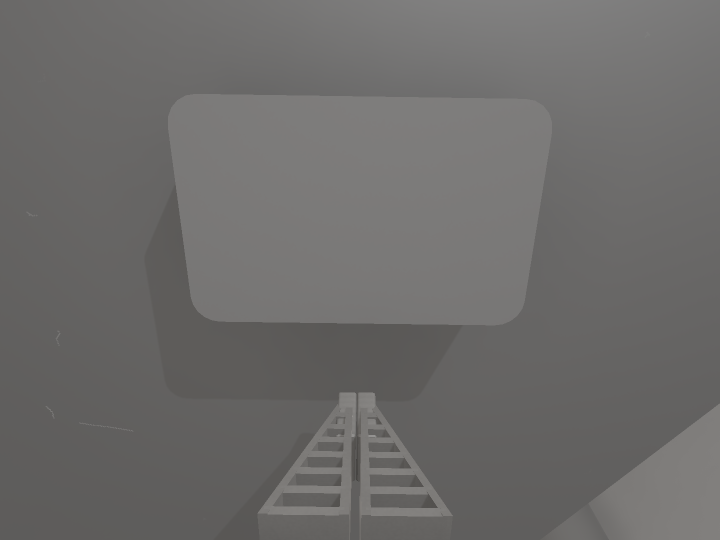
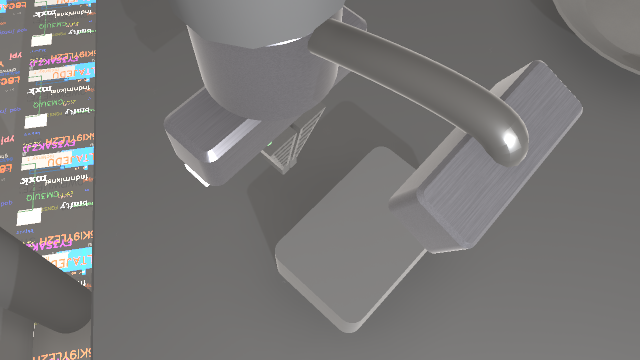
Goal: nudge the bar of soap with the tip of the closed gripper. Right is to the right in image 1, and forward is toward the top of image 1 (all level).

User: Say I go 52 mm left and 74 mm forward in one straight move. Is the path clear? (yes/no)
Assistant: no
